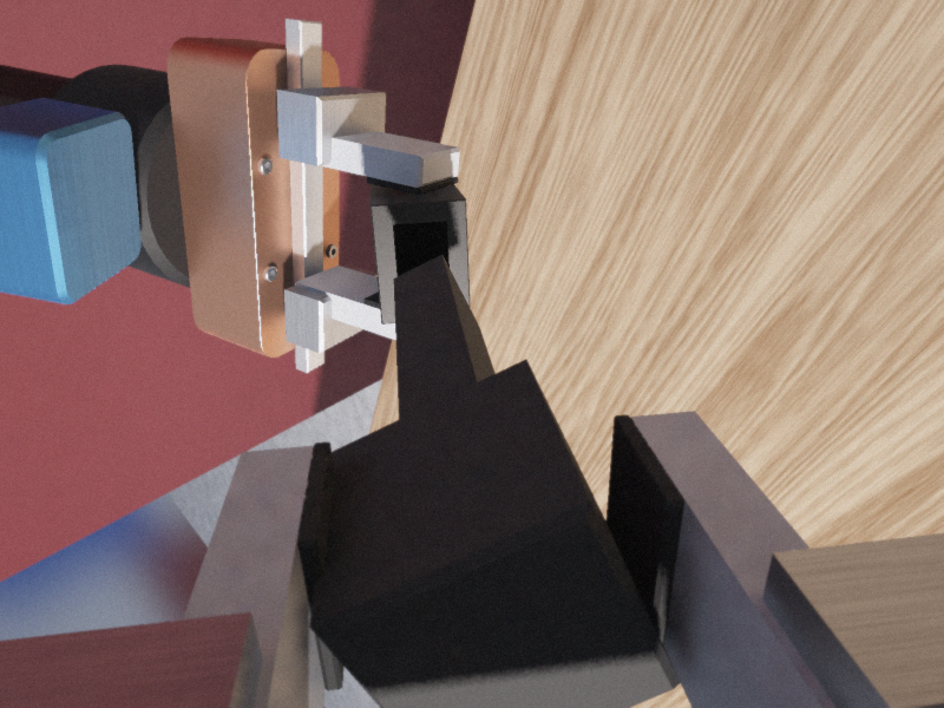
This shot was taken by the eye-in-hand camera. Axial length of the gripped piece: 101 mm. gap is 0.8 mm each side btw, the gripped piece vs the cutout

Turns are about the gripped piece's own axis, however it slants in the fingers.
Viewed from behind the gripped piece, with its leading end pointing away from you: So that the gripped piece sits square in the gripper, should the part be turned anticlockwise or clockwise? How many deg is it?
24° clockwise
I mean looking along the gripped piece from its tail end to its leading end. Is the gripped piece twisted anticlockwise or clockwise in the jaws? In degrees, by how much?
24° anticlockwise
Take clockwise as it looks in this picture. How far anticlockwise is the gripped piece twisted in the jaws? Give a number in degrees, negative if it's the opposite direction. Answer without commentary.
24
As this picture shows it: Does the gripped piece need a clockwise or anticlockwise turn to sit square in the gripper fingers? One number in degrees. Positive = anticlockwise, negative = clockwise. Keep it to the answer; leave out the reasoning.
-24
